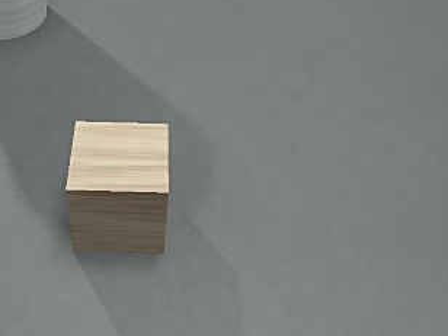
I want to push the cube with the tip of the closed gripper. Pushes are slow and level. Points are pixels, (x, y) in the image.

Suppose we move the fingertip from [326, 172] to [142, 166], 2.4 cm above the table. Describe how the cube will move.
It slides along with almost no turn.
